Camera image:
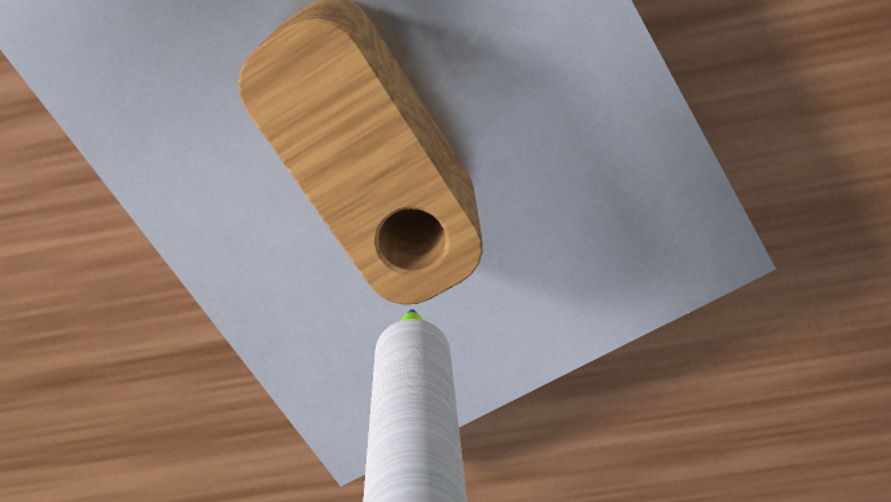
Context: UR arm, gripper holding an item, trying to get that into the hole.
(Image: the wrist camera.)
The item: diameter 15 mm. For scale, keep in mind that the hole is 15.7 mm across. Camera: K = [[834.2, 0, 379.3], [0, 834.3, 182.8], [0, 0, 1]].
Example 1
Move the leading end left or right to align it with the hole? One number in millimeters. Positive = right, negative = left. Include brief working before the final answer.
Leading end at (412,312), hole at (411,241)
Gap along the axis ≈ 13.7 mm
Pushed straight in, it lands at (412,284)
Its miss has a component of 2.4 px right
Scale that way ≈ 4.25 px/mm
Offset = 2.4 / 4.25 = 0.6 mm
Answer: -0.6
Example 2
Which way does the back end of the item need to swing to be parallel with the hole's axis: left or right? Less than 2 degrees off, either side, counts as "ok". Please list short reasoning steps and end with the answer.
Leading end at (412,312)
50 mm back along its center line: (413,436)
If it were straight, that would be at (407,457)
The difference has a component of 5.3 px right
At about 6.06 px/mm, that's 5.3 / 6.06 = 0.9 mm
Its back end leans asin(0.9 / 50) = 1° that way, so its leading end points left
Answer: ok
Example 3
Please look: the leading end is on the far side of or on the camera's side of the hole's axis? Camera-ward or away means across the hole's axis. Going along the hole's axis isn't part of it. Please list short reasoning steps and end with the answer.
Leading end at (412,312), hole at (411,241)
Gap along the axis ≈ 13.7 mm
Pushed straight in, it lands at (412,284)
Its miss has a component of 42.9 px away from the camera
Scale that way ≈ 3.86 px/mm
Offset = 42.9 / 3.86 = 11.1 mm
Answer: Far side
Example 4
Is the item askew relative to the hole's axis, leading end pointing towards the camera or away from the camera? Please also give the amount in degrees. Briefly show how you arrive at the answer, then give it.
Leading end at (412,312)
50 mm back along its center line: (413,436)
If it were straight, that would be at (407,457)
The difference has a component of 19.7 px towards the camera
At about 5.06 px/mm, that's 19.7 / 5.06 = 3.9 mm
Its back end leans asin(3.9 / 50) = 4° that way, so its leading end points away from the camera
Answer: Away, 4 degrees
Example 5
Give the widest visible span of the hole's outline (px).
67 px
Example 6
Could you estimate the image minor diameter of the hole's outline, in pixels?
61 px
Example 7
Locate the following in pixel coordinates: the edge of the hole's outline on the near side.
(412,210)
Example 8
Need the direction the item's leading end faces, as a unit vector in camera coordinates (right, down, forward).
[0.03, -0.26, 0.96]
